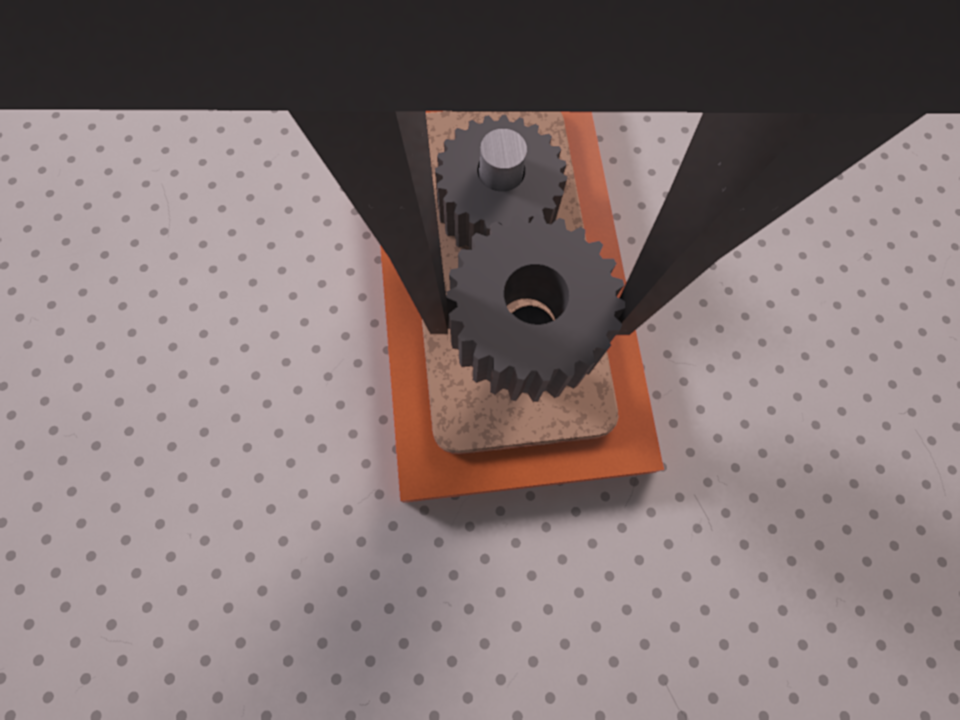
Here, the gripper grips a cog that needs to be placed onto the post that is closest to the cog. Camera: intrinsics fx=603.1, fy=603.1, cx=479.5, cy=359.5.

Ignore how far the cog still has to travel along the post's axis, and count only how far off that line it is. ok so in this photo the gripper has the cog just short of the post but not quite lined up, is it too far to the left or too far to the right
too far to the left
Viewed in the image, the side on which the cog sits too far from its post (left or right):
Left
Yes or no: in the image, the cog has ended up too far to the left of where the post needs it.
Yes
